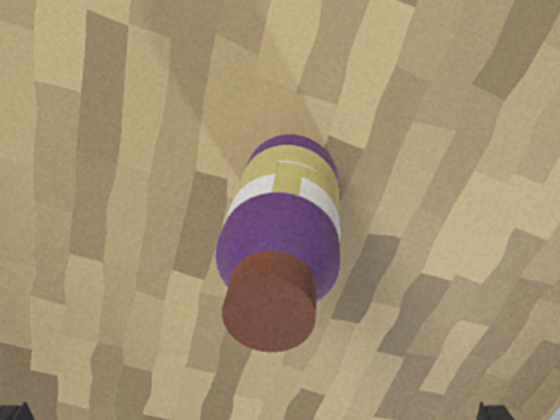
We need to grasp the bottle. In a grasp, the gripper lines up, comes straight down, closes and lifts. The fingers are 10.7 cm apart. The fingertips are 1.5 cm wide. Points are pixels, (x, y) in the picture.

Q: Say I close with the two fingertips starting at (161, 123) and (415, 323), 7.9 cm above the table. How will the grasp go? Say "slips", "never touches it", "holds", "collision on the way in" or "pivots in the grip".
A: slips
